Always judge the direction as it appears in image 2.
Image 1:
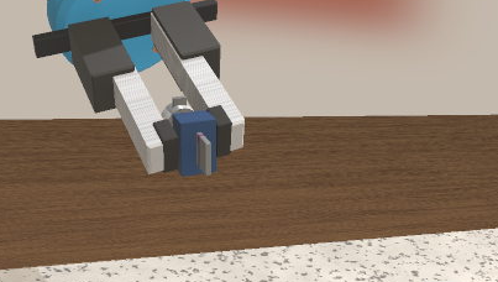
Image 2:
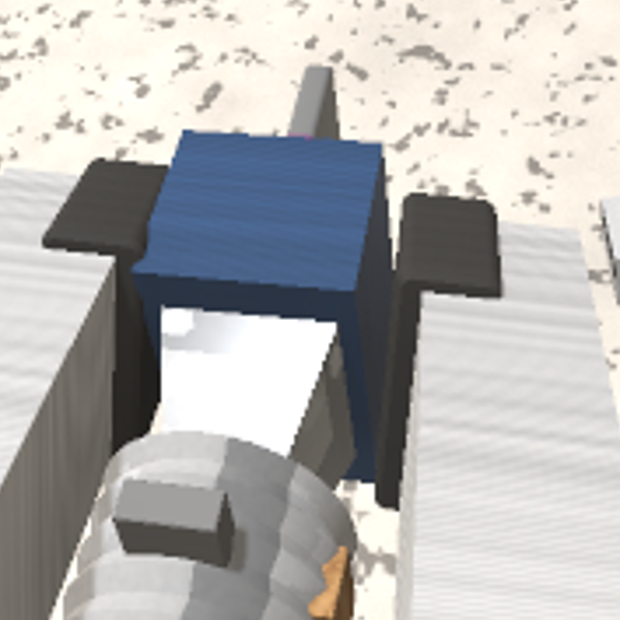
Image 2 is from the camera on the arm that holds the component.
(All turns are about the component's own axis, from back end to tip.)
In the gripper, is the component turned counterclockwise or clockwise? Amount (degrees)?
counterclockwise, 7°

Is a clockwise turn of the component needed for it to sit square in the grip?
yes
